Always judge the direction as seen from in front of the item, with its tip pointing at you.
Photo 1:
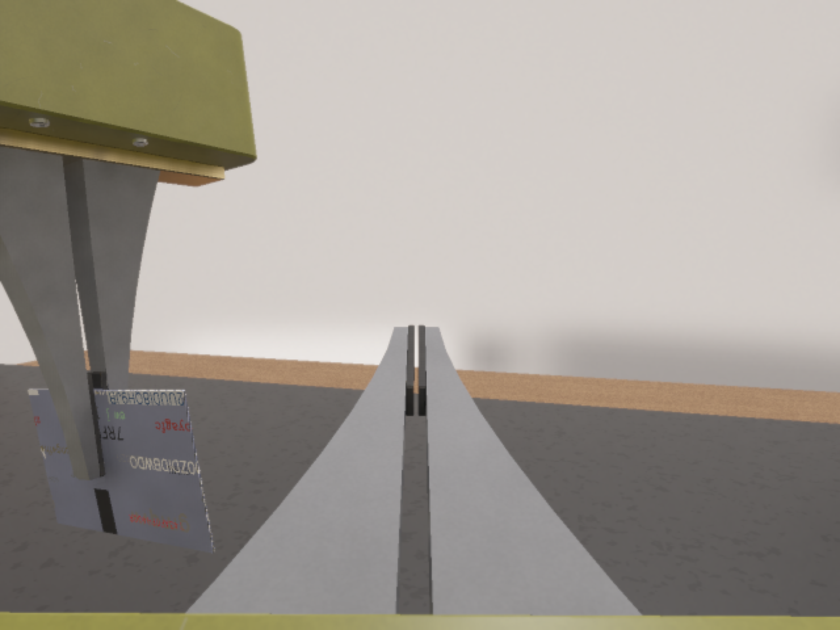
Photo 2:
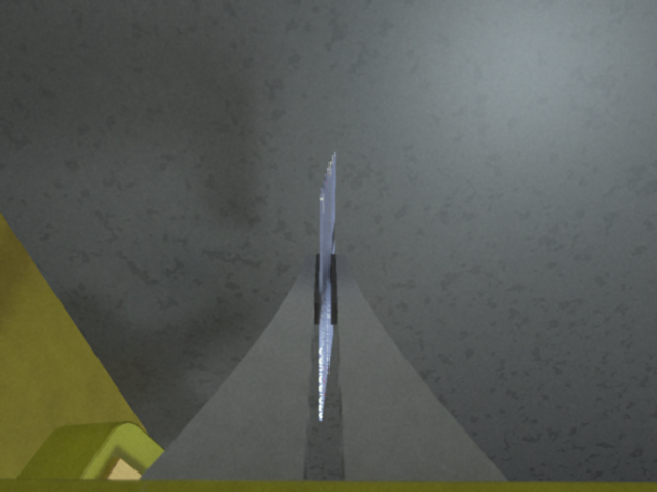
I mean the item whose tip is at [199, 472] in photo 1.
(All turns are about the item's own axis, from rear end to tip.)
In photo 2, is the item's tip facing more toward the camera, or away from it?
away
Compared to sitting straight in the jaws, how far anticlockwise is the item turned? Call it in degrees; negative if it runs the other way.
5
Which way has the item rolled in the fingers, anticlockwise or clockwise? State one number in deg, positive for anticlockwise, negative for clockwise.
5
